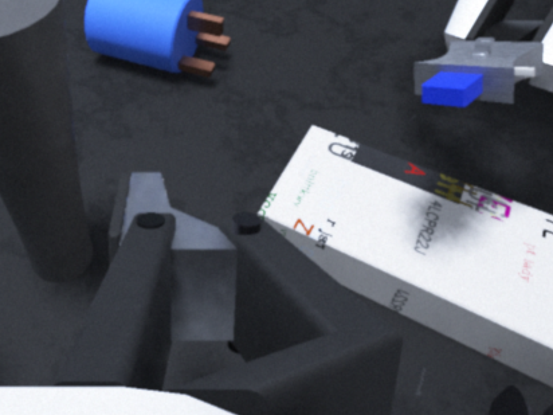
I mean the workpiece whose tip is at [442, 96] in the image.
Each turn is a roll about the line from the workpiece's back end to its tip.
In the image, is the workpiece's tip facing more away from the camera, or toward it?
Toward

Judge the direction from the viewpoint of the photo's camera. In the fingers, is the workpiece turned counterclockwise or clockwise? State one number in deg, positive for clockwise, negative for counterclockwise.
-16
